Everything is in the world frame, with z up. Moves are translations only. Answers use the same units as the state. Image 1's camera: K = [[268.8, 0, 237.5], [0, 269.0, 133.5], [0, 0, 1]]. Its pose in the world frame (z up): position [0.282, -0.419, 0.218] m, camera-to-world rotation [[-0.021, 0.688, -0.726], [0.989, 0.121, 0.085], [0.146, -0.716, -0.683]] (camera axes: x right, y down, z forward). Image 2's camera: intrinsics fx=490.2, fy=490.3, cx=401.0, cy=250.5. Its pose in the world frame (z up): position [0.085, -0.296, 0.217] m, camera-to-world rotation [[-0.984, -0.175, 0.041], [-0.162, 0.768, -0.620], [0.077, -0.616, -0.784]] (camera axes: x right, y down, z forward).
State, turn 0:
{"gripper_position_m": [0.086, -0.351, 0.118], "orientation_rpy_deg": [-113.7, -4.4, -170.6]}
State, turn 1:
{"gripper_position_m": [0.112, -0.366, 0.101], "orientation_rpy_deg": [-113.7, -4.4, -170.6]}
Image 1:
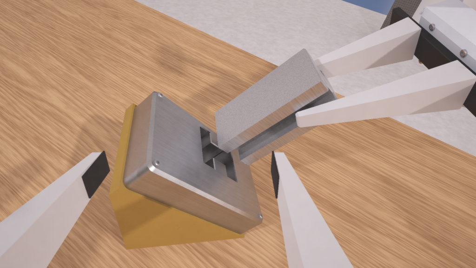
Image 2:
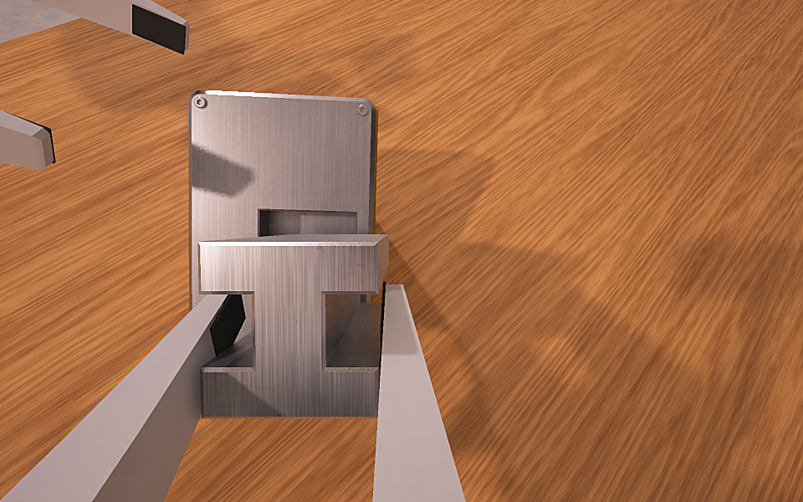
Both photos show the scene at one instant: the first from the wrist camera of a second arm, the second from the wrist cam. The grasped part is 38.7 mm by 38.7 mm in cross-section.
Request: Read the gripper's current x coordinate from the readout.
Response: 0.112
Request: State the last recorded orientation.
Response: [-113.7, -4.4, -170.6]
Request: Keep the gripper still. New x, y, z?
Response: [0.112, -0.366, 0.101]
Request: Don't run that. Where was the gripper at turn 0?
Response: [0.086, -0.351, 0.118]
